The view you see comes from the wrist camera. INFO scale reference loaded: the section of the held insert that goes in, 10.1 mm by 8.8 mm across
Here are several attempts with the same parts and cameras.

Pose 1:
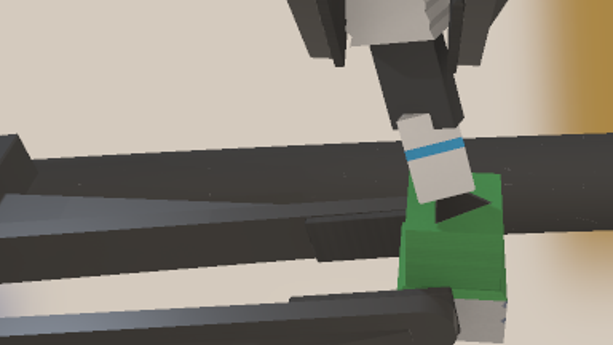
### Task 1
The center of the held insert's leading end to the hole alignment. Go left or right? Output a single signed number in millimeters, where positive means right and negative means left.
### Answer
1.6
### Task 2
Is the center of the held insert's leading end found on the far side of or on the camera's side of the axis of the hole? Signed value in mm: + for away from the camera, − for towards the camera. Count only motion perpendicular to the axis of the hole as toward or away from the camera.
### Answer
-1.0
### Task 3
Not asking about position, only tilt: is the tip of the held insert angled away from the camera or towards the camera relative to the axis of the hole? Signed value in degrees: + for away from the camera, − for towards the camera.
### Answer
-15
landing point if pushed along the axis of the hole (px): [445, 204]

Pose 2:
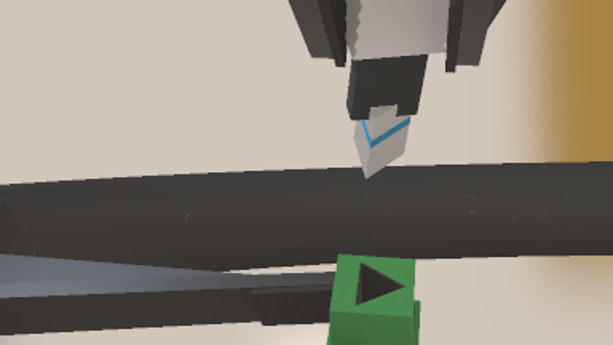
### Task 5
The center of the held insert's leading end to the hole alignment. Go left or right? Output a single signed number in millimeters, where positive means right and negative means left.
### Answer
0.0
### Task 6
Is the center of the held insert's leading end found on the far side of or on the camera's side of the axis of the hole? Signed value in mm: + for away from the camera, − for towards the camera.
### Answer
0.1
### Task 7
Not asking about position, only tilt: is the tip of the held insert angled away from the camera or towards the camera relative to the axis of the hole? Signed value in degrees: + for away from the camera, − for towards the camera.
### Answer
6
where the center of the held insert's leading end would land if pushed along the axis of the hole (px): [374, 284]

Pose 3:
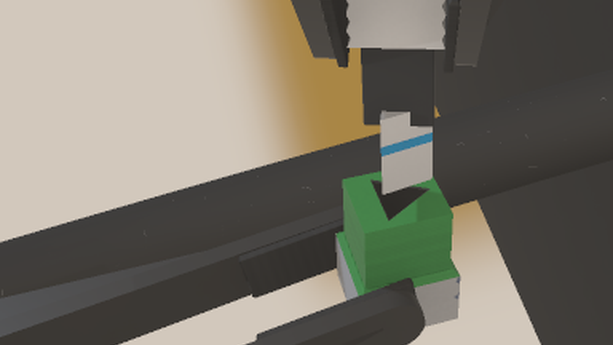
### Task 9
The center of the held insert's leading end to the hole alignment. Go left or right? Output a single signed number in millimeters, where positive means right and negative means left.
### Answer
-0.7
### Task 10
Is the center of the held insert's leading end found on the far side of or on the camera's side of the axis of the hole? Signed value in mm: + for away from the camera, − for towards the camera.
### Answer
-1.4
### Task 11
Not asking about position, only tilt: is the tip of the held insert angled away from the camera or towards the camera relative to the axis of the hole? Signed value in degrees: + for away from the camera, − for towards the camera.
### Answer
-3
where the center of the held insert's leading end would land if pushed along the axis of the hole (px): [400, 201]

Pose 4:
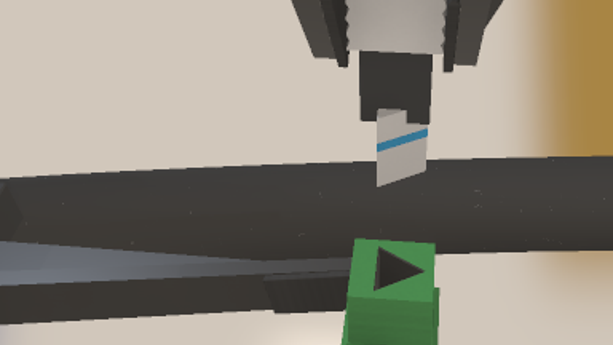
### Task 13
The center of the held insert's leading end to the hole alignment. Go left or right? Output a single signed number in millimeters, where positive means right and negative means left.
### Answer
0.0
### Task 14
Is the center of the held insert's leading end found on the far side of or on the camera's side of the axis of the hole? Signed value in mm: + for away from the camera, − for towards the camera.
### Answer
0.0
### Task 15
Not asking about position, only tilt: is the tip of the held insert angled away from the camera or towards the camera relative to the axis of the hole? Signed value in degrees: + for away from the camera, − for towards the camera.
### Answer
0
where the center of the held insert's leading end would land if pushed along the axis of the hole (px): [392, 269]
